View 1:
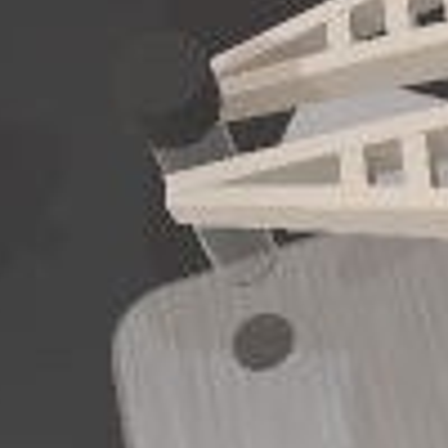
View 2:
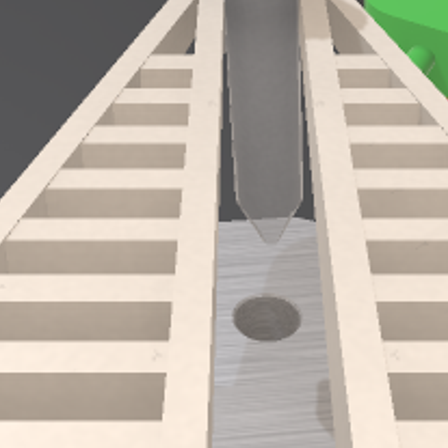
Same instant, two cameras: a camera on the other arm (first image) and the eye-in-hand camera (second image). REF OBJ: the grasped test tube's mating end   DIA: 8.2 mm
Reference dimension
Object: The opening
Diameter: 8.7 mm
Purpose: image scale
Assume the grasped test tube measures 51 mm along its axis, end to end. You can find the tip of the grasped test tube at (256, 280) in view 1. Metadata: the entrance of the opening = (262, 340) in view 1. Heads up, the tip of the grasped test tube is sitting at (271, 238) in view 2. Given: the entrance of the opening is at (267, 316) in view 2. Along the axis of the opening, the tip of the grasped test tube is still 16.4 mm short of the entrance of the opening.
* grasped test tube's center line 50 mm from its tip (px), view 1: (160, 75)
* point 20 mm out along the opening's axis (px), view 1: (215, 277)
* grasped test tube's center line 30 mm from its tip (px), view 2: (262, 40)
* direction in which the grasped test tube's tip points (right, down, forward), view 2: [0.04, 0.86, 0.51]
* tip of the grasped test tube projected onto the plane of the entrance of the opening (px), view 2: (269, 340)
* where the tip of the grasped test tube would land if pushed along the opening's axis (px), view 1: (292, 332)
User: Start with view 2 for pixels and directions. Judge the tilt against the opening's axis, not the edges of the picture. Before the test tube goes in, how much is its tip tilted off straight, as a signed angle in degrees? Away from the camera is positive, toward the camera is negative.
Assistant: +6°
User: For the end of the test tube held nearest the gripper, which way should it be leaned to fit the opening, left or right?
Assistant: right
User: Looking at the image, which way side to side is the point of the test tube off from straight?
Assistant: Right
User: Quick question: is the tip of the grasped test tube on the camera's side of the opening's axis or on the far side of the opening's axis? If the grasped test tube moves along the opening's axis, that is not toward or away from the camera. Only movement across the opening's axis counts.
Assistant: camera's side
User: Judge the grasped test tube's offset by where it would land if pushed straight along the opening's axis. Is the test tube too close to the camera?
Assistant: Yes.
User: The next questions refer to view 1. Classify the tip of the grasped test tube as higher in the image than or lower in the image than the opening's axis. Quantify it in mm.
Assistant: higher, 1 mm
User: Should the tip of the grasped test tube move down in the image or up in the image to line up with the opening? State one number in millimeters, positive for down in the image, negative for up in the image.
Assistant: 1
